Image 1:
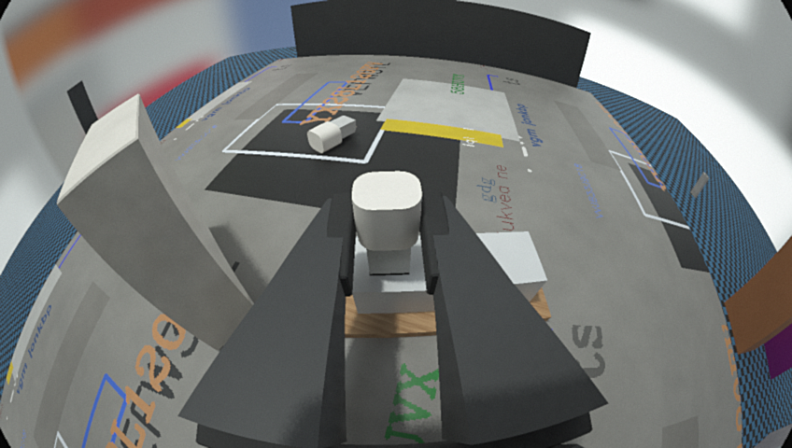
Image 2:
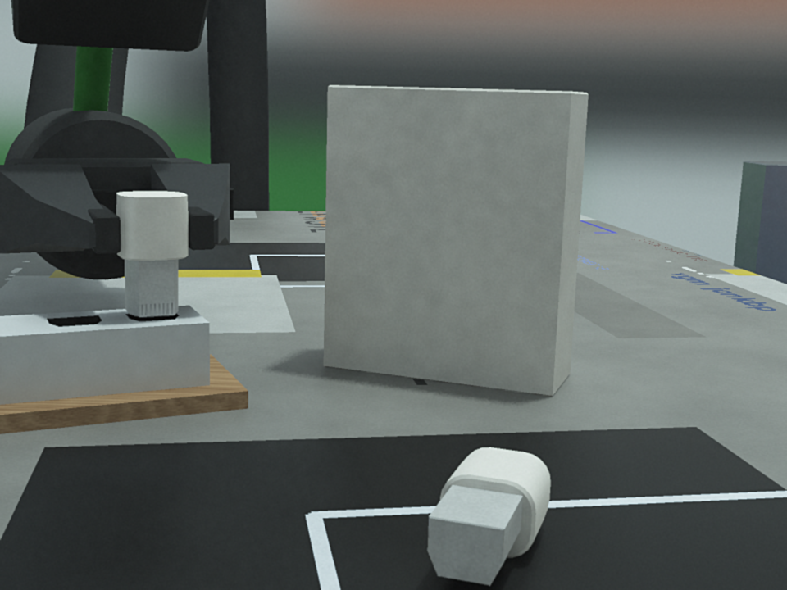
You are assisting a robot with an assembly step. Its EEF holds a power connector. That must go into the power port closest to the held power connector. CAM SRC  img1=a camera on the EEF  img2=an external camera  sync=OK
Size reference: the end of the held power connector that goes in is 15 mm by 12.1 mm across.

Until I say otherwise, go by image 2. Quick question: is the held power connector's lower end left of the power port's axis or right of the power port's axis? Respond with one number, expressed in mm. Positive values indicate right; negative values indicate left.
-0.1
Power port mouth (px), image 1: [389, 262]
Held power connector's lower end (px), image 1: [389, 260]
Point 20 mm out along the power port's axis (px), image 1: [388, 228]
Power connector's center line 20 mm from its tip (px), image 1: [388, 226]
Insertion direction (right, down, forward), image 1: [0.00, 0.67, 0.74]
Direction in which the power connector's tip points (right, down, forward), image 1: [0.00, 0.67, 0.74]
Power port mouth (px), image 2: [153, 316]
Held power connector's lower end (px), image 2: [153, 312]
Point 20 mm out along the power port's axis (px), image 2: [152, 252]
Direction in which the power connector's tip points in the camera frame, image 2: [-0.04, 0.98, 0.19]
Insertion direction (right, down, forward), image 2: [-0.03, 0.98, 0.19]
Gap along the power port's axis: 1.2 mm
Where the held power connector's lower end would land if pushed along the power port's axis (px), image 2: [153, 316]
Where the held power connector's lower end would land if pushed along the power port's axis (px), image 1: [389, 262]
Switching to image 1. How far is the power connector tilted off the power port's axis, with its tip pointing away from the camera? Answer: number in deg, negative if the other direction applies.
0
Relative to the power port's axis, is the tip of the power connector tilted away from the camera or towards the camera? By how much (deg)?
0°
